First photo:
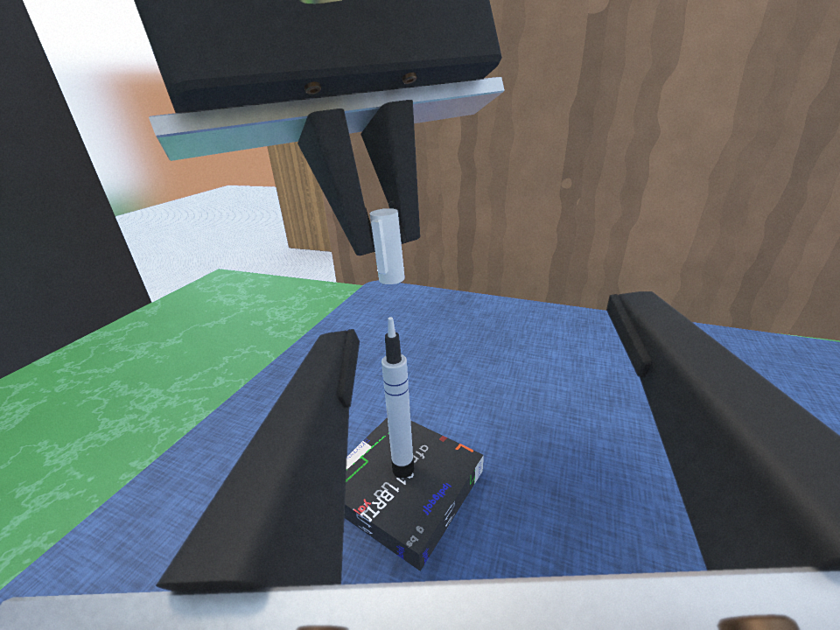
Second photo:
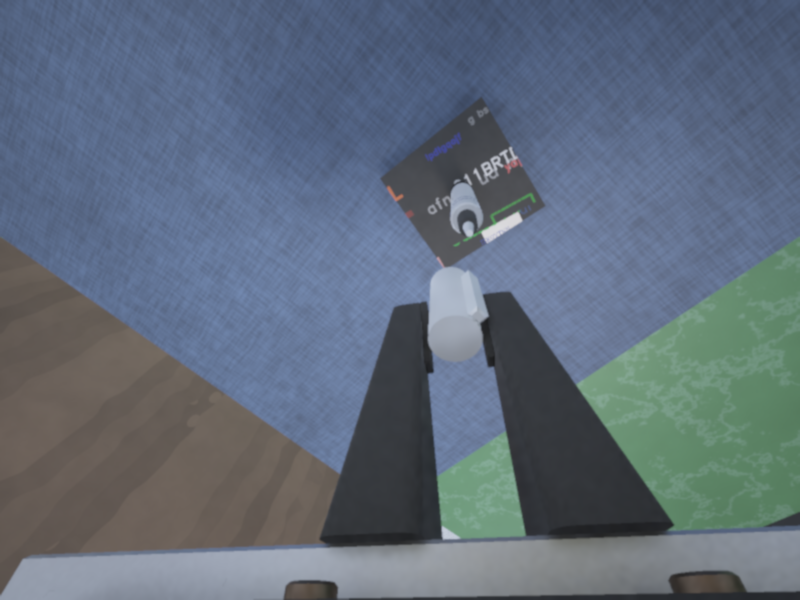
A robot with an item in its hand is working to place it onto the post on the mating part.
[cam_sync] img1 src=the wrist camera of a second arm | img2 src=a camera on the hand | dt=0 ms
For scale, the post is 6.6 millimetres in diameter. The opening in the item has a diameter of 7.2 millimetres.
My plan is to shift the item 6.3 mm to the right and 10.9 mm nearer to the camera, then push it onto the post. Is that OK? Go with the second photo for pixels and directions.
Not yet. Swing the item's tail end 2° to the left, pivoting on its leading end. Then make that move, and slide it straight on.

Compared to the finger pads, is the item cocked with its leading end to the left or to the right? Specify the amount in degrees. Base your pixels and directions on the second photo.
1° right

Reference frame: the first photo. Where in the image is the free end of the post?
(390, 318)

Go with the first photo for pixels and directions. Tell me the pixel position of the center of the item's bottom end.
(391, 279)

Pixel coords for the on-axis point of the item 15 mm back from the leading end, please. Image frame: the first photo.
(387, 245)

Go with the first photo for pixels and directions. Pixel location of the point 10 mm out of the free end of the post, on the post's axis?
(388, 296)

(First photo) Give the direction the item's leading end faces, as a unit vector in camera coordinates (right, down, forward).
[0.08, 0.87, 0.49]

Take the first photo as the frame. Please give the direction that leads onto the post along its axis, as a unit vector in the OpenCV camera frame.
[0.04, 0.87, 0.49]

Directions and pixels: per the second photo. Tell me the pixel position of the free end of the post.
(469, 233)

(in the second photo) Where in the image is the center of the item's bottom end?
(450, 285)

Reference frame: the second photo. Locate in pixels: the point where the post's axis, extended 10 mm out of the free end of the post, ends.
(471, 242)

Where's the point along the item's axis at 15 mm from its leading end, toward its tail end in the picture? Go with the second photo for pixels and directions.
(452, 309)

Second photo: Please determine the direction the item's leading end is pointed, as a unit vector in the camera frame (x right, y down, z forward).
[0.10, -0.42, 0.90]

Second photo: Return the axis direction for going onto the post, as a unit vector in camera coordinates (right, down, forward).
[0.13, -0.41, 0.90]

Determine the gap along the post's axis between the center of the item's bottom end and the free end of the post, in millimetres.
11.4

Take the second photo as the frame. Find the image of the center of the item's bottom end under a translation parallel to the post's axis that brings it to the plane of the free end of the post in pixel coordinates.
(450, 271)

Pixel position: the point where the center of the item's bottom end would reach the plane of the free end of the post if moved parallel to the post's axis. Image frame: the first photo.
(393, 303)
